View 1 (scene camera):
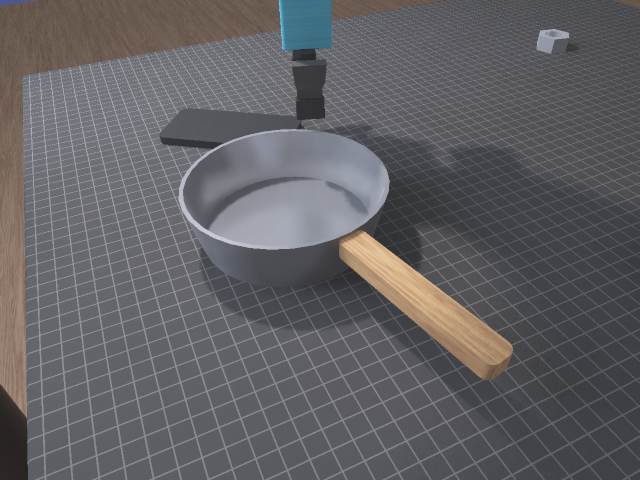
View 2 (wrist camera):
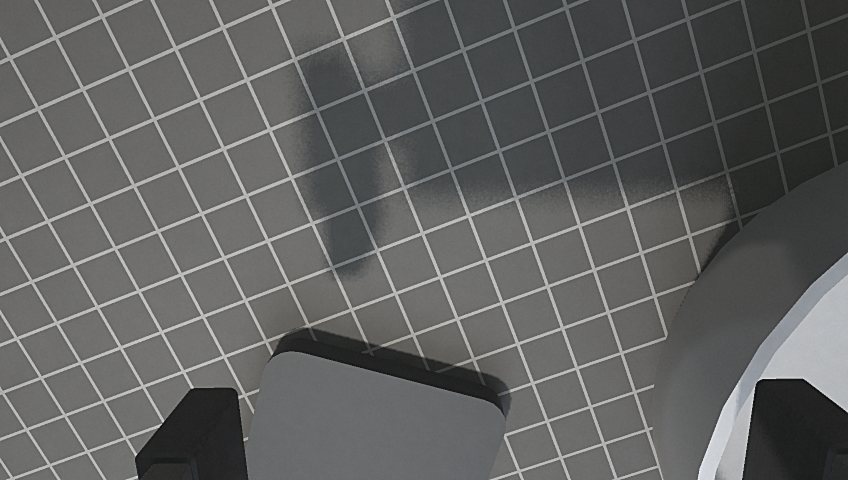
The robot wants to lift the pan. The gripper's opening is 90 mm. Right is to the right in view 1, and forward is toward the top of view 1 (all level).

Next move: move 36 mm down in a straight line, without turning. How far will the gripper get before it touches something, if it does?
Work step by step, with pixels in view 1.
Path of the gripper's tip: (307, 94) to (309, 127)
Height above the table: 62 mm to 25 mm
After 14 mm, a finger hits the pan at (297, 130).
Answer: About 14 mm
